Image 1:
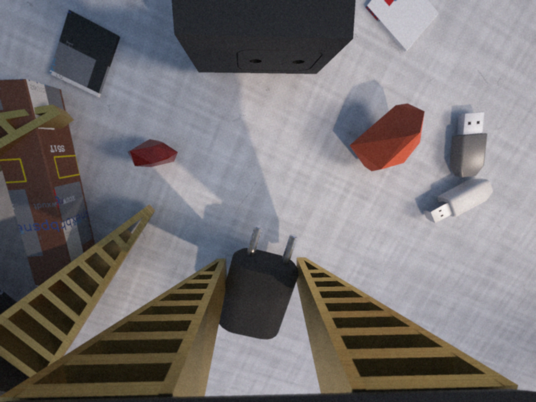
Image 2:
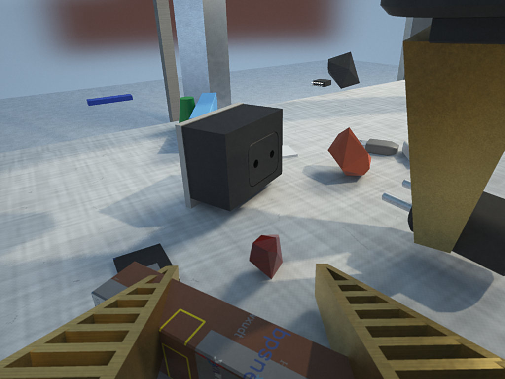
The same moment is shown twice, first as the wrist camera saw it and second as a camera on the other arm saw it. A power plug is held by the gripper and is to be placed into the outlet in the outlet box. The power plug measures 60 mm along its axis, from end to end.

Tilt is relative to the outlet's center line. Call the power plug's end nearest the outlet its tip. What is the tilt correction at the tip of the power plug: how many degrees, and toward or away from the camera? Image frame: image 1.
2° away from the camera
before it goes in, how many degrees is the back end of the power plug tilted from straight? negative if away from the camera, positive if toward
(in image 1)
-2°
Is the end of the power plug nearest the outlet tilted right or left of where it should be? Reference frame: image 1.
right
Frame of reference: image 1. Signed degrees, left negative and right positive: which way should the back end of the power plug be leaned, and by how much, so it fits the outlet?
+16°
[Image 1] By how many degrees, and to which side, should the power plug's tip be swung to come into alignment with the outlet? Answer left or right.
16 degrees, left
